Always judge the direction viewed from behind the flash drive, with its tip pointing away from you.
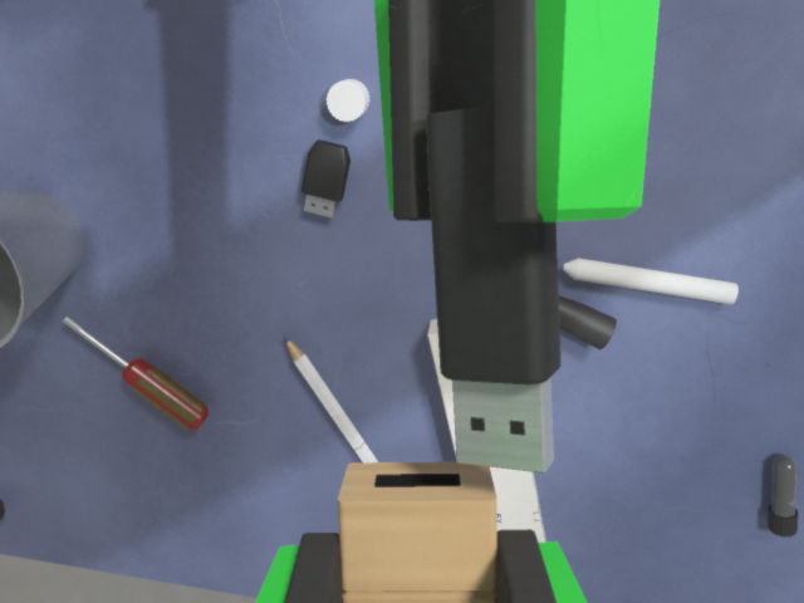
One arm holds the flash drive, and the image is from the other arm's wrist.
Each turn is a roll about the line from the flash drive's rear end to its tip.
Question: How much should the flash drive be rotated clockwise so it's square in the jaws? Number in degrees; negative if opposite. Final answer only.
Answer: 31
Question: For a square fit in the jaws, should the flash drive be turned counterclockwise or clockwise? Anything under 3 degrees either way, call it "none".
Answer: Clockwise
